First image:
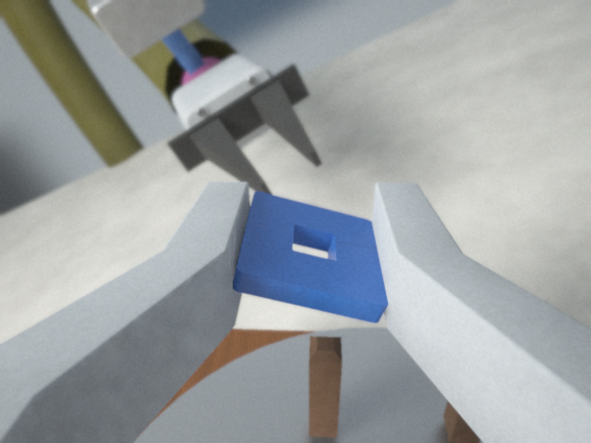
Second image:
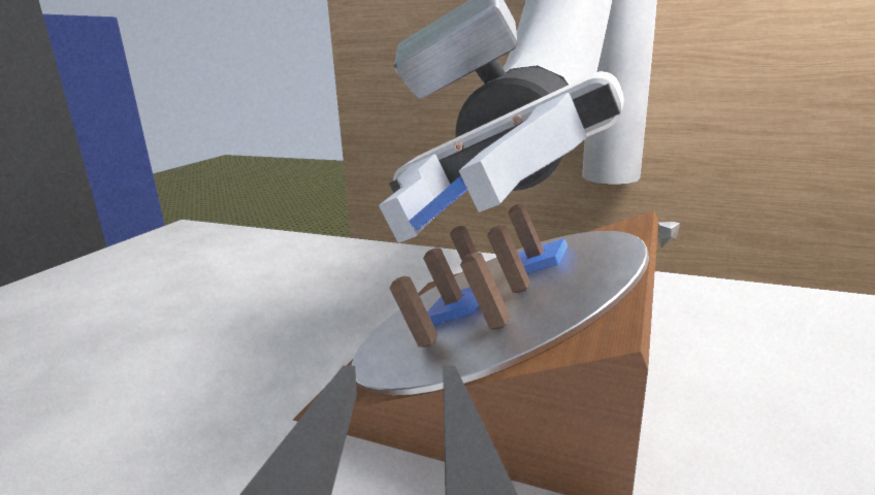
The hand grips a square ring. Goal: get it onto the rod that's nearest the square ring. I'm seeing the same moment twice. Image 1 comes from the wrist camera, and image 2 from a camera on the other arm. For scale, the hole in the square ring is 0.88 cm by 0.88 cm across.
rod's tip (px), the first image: (325, 343)
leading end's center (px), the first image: (307, 260)
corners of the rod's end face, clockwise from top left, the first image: (317, 336), (334, 337), (334, 351), (316, 350)
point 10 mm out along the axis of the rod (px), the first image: (326, 312)
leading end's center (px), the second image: (453, 201)
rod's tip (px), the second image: (469, 255)
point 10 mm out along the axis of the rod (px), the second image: (459, 233)
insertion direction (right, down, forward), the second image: [0.42, 0.89, 0.17]
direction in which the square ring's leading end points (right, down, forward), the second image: [0.63, 0.77, 0.03]
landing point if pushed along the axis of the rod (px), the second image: (476, 253)
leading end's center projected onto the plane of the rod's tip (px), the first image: (307, 337)

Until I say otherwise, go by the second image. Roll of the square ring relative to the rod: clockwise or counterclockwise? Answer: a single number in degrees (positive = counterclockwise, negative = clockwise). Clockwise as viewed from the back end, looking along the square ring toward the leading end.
+1.0

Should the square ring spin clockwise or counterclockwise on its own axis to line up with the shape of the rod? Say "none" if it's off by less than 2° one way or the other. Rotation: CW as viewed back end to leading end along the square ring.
none

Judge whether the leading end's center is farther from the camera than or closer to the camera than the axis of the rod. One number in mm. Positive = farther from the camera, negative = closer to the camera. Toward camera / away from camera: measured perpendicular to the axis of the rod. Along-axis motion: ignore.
-3.4

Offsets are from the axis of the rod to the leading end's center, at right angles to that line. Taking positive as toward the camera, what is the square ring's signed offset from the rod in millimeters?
+3.4 mm

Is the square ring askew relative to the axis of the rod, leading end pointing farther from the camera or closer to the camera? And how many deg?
7.2° closer

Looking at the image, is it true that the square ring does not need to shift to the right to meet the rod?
Yes

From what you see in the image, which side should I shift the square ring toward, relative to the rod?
The left

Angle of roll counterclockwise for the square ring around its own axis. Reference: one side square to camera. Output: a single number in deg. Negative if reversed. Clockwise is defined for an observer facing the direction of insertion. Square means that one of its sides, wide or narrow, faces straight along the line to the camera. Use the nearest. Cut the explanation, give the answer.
-25.2

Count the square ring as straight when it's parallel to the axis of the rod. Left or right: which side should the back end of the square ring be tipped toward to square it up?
Right

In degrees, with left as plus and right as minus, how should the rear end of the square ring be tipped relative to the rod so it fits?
-14.8°

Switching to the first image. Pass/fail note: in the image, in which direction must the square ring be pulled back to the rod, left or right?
Right
